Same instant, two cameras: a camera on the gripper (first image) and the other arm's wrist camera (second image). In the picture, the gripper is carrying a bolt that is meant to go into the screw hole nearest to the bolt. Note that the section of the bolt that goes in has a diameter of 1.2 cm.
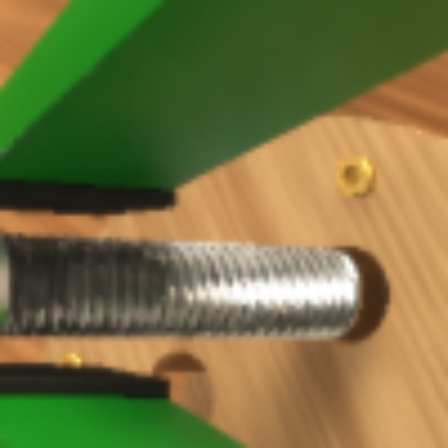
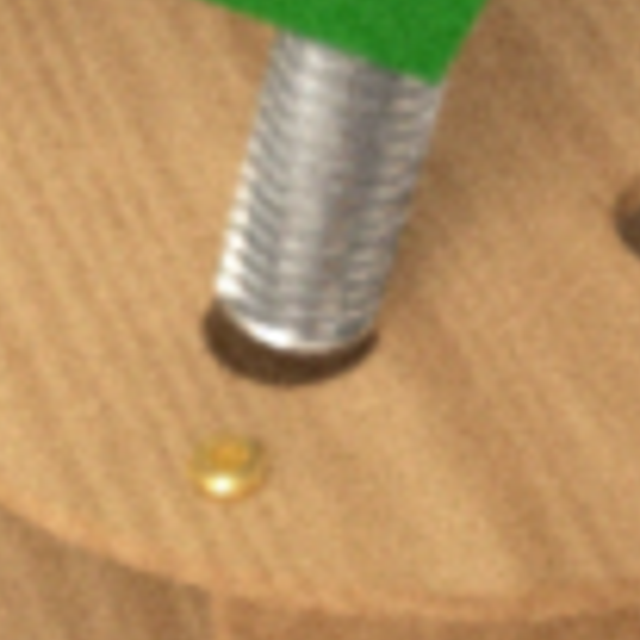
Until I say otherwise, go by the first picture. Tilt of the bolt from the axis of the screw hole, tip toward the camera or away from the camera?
toward
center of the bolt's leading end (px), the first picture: (330, 293)
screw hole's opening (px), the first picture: (345, 294)
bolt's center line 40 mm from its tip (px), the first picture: (65, 287)
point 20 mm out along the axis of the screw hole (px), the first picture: (249, 288)
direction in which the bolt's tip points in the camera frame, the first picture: [0.90, 0.06, 0.44]
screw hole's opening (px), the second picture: (292, 325)
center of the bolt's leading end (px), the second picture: (295, 296)
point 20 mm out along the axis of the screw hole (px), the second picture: (282, 102)
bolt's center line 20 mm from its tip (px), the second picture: (355, 77)
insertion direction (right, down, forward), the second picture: [0.02, 0.74, 0.67]
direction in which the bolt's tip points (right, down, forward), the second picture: [-0.21, 0.71, 0.67]
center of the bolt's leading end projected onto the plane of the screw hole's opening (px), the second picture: (297, 325)
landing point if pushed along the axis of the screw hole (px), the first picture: (343, 294)
